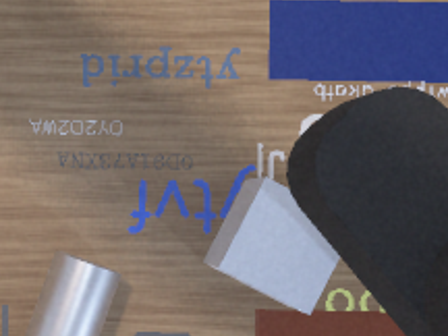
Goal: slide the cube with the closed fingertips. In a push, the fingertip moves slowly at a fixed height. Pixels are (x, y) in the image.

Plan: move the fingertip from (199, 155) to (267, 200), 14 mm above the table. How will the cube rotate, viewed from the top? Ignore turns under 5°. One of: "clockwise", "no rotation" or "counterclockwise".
clockwise
